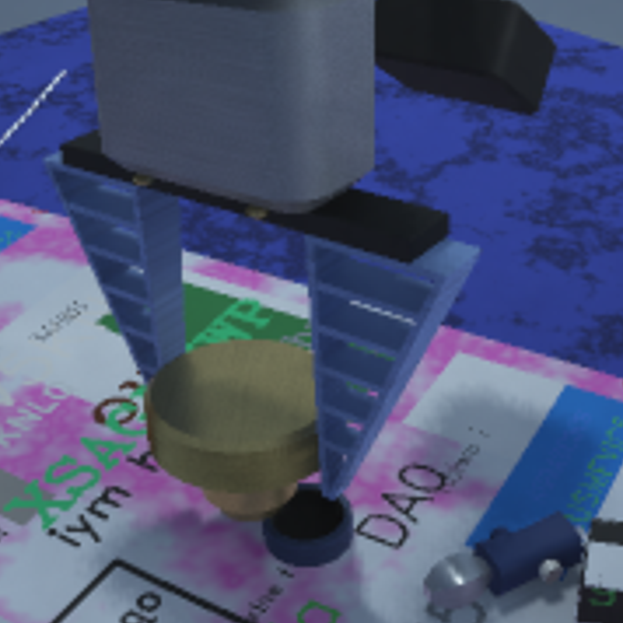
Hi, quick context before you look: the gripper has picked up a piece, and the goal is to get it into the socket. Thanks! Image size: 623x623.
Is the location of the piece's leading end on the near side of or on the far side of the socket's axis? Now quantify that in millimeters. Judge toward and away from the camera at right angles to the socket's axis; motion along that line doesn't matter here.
4 mm to the far side
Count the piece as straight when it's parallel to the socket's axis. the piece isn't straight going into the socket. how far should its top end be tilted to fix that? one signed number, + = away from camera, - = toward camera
-4°
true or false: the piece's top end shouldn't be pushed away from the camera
true
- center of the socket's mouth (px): x=307, y=513
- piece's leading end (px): x=250, y=500
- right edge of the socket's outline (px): x=342, y=510
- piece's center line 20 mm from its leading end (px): x=246, y=442
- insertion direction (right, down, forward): [0.05, 0.82, 0.57]
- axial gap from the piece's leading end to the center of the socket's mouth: 3 mm
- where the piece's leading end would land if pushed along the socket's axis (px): x=251, y=509
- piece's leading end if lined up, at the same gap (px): x=306, y=504
